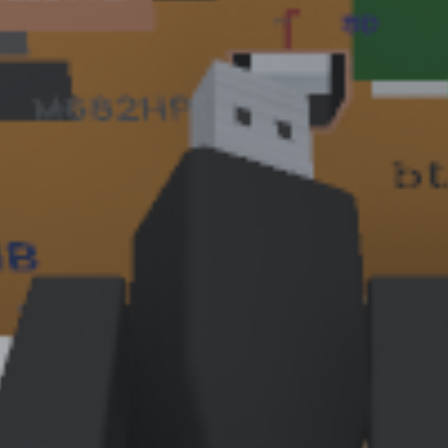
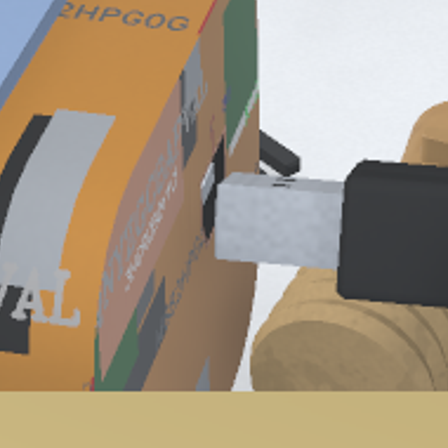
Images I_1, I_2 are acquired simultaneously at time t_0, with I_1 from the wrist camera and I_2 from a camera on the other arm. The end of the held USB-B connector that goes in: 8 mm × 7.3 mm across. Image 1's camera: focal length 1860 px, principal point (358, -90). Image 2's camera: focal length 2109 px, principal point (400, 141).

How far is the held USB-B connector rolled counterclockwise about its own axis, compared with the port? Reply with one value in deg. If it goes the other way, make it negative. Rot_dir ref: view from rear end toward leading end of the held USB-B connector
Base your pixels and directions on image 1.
-27
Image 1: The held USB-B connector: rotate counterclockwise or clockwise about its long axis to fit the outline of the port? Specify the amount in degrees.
Counterclockwise, 27 degrees
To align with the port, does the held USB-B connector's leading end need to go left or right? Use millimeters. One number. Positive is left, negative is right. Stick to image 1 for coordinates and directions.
-3.8
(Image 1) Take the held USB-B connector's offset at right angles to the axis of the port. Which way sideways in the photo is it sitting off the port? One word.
left
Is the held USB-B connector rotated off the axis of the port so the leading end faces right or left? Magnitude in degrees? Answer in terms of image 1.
Left, 4 degrees
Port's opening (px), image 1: (289, 91)
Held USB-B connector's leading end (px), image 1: (241, 104)
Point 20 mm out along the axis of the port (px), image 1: (281, 281)
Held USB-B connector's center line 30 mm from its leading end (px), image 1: (249, 413)
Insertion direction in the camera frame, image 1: [0.00, -0.60, 0.80]
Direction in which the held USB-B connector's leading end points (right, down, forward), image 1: [-0.07, -0.60, 0.80]
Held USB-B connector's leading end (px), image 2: (221, 215)
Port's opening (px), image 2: (213, 191)
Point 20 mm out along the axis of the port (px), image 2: (418, 218)
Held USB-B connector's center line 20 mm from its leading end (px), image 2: (432, 234)
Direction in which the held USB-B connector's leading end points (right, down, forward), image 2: [-0.99, -0.09, 0.07]
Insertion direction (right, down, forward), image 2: [-0.98, -0.12, 0.13]
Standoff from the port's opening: 1.7 mm
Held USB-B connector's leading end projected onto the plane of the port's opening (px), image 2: (203, 213)
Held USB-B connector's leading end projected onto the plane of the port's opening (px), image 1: (242, 89)
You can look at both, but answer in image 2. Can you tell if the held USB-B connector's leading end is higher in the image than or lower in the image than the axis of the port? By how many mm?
Lower, 2.2 mm
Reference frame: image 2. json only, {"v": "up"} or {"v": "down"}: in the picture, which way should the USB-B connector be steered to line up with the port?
{"v": "up"}
